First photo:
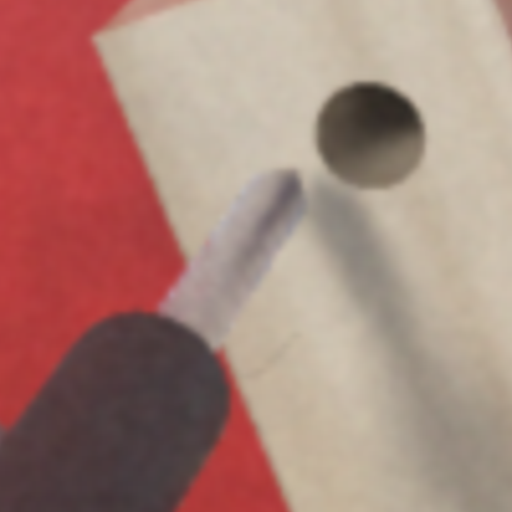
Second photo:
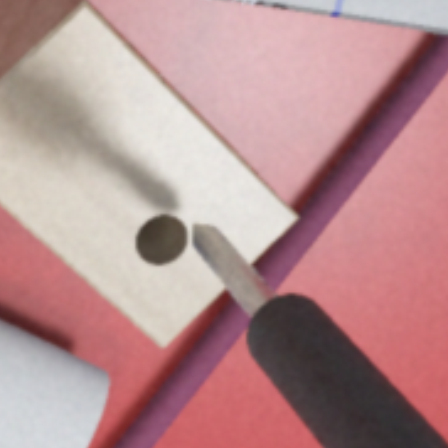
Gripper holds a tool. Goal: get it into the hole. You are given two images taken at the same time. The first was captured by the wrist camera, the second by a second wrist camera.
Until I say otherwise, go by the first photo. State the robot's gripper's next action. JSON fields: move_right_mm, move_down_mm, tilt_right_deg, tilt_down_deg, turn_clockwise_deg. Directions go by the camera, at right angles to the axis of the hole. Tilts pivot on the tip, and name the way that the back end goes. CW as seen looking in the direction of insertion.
{"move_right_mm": 3.7, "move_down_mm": -1.6, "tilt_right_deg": 0, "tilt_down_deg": -2, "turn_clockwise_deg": 0}
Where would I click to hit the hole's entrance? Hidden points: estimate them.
(370, 136)
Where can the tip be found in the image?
(294, 171)
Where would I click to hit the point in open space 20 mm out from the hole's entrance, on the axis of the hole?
(301, 236)
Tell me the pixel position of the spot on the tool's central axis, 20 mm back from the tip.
(214, 290)
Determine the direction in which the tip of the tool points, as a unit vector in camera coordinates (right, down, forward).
[0.32, -0.26, 0.91]
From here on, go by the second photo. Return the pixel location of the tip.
(194, 224)
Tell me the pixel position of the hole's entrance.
(162, 240)
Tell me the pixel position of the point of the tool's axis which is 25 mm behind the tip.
(258, 299)
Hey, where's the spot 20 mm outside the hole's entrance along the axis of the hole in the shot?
(209, 306)
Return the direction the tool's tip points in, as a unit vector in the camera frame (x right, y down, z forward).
[-0.42, -0.26, 0.87]
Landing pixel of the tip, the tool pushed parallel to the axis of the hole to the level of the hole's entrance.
(187, 216)
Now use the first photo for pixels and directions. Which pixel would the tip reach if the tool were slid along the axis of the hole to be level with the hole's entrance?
(304, 157)
